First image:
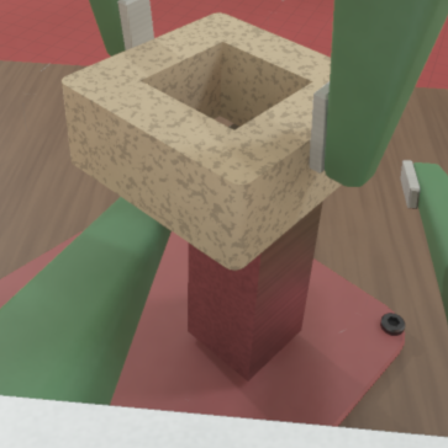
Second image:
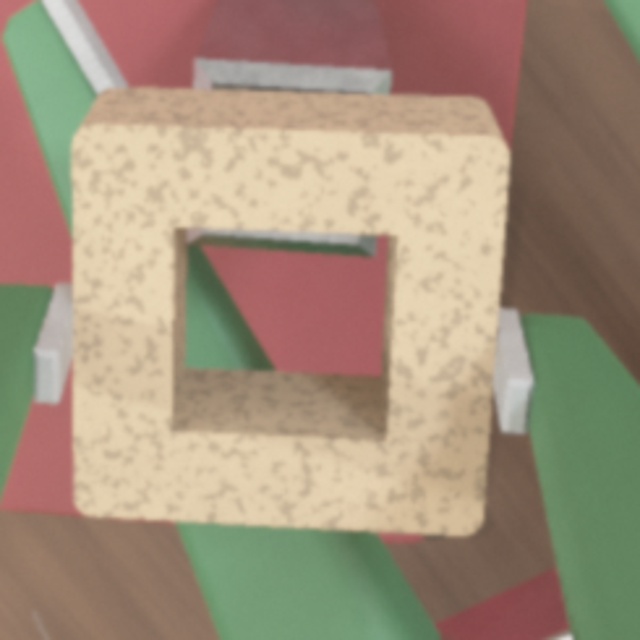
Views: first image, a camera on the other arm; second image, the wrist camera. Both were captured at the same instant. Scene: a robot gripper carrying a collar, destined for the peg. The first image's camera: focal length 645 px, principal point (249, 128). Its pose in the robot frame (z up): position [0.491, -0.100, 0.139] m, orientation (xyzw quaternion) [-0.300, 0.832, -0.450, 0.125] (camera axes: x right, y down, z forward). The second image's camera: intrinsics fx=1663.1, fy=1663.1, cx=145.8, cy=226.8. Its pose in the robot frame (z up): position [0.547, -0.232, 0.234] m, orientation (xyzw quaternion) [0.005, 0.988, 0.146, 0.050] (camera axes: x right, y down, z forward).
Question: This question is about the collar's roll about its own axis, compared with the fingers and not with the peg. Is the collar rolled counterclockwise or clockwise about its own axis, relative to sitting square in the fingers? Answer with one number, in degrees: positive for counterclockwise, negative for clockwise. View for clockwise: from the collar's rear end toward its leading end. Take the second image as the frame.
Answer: 1
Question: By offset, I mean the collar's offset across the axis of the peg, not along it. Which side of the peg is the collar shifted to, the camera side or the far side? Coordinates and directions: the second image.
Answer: The far side, 12.0 mm.
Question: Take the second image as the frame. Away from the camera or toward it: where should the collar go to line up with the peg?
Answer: Toward it
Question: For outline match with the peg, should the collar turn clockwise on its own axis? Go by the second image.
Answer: Yes
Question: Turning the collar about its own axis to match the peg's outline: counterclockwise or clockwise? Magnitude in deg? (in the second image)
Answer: 2° clockwise
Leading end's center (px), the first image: (224, 159)
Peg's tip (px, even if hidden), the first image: (261, 141)
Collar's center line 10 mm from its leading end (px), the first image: (226, 115)
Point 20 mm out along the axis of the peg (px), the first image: (269, 53)
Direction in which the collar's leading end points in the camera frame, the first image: [-0.06, 0.82, 0.56]
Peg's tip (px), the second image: (285, 164)
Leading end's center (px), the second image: (285, 278)
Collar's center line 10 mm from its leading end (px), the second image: (283, 310)
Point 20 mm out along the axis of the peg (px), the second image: (281, 217)
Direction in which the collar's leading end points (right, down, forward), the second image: [0.10, -0.29, 0.95]
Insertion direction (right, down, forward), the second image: [0.10, -0.29, 0.95]
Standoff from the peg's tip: 2.1 mm
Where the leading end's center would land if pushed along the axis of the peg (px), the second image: (285, 272)
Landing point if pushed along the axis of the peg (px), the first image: (223, 168)
